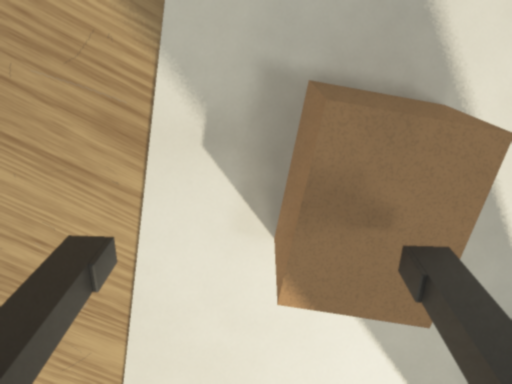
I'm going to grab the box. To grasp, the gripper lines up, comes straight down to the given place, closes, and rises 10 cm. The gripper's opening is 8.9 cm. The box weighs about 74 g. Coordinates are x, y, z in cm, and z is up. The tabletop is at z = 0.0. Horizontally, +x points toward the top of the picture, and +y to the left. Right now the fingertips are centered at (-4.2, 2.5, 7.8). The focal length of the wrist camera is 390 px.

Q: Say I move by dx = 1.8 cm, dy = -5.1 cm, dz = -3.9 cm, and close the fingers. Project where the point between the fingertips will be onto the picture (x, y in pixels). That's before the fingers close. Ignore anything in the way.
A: (390, 161)

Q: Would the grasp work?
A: Yes.

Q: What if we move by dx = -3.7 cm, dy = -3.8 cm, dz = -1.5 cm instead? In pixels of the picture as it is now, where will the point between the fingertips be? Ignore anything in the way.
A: (358, 317)

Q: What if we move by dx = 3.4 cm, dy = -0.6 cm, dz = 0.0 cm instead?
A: (280, 148)
